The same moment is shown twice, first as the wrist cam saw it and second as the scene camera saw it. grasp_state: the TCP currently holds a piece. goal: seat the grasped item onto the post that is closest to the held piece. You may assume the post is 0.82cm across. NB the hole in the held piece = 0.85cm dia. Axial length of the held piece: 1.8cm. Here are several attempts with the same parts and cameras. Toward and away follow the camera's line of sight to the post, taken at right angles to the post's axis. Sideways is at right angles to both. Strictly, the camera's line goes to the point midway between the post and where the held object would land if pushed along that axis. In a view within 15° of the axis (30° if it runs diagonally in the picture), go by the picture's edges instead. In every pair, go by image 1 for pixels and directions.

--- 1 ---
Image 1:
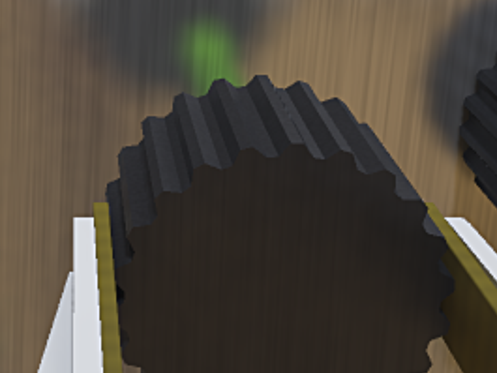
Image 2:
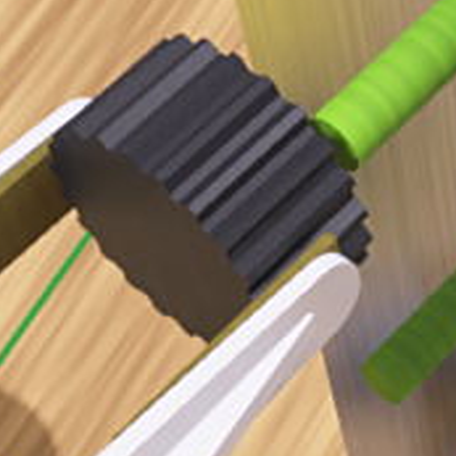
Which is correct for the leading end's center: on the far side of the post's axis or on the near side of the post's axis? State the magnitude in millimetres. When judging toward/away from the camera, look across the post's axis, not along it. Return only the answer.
4 mm to the near side
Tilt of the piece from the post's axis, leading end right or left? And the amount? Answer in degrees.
0 deg
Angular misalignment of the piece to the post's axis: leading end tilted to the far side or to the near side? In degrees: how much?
0 deg

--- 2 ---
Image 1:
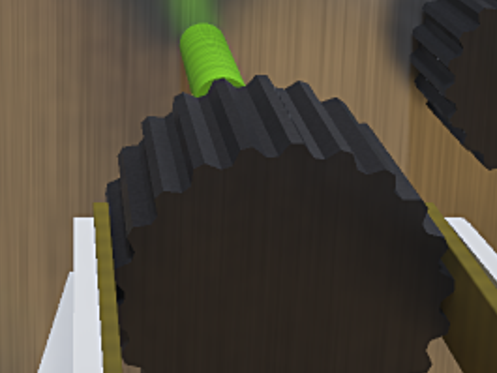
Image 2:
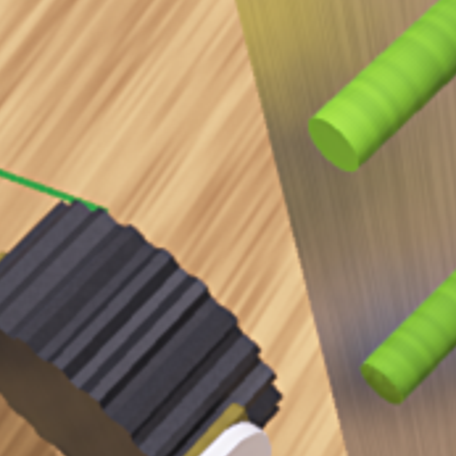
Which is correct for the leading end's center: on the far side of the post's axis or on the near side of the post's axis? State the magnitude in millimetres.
2 mm to the far side
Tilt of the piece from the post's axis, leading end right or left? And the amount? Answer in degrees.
1 deg left
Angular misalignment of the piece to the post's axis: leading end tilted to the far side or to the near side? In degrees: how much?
3 deg to the near side
